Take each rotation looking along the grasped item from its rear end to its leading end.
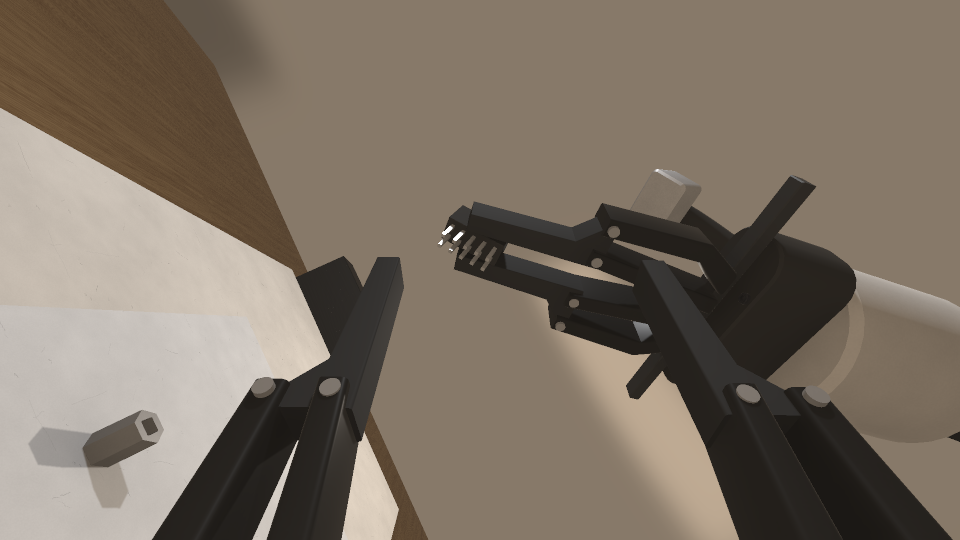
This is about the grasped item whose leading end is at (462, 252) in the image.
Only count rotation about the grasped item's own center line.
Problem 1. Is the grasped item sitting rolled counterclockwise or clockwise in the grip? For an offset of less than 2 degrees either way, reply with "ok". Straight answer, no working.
Counterclockwise

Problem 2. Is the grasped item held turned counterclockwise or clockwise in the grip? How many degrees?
Counterclockwise, 5 degrees
